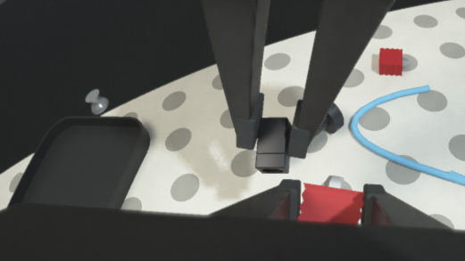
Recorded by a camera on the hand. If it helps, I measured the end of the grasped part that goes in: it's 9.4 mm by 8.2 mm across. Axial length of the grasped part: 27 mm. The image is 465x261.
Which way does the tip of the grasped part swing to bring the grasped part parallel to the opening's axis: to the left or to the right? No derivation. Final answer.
Left

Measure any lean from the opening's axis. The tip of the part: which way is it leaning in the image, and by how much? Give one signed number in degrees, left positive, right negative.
-7°

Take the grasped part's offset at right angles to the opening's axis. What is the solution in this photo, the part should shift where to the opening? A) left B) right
A

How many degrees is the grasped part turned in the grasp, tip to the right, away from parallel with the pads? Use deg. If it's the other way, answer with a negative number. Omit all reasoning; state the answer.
6

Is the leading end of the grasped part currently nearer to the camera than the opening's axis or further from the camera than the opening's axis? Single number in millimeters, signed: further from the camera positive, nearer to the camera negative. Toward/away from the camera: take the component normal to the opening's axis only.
-11.4

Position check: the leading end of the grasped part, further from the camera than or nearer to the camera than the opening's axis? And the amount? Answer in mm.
11.4 mm nearer

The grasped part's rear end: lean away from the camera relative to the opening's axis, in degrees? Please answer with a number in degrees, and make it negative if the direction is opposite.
7

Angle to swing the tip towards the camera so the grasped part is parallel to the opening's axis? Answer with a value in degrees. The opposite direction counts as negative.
-7

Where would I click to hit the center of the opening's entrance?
(272, 171)

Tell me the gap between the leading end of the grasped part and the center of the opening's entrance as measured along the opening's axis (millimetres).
3.7

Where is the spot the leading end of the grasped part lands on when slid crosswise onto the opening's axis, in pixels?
(271, 178)

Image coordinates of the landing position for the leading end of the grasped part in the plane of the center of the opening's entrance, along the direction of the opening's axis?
(336, 168)
